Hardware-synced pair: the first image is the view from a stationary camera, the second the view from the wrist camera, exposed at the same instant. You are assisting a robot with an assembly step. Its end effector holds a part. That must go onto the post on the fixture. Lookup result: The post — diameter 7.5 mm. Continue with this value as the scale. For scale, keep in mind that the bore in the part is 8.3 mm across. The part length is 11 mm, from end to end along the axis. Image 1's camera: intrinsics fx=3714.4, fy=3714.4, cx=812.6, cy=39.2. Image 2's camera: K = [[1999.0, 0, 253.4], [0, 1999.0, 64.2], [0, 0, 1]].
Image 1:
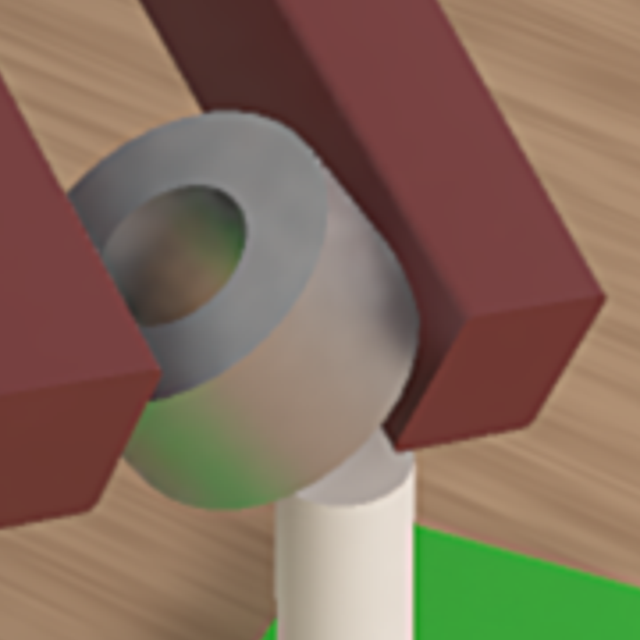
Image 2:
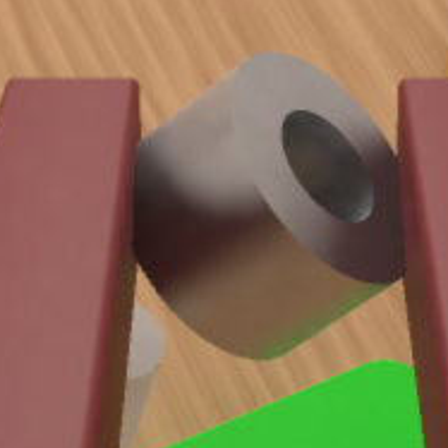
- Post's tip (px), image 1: (344, 459)
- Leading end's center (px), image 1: (270, 366)
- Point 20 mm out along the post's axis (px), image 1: (342, 163)
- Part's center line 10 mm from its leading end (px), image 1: (178, 263)
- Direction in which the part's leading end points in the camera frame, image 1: [0.35, 0.58, 0.74]
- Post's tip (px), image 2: (111, 336)
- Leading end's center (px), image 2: (213, 246)
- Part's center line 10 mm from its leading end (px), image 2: (319, 171)
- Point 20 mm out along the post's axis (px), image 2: (173, 134)
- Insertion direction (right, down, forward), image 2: [-0.24, 0.72, 0.65]
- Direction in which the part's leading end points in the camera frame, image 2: [-0.69, 0.53, 0.50]
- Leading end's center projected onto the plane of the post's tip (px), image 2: (182, 336)
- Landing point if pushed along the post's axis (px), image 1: (272, 504)

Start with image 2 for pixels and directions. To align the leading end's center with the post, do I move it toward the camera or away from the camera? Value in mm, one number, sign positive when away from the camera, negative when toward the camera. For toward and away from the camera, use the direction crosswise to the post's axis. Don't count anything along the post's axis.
-2

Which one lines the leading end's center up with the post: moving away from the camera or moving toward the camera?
Toward

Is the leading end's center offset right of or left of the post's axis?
Right

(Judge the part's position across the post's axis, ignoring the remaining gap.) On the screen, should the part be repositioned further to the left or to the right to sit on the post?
It should be repositioned further to the left.

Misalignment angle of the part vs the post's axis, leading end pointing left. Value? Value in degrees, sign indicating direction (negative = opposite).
29

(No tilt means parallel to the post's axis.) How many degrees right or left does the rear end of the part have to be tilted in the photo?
29° left.
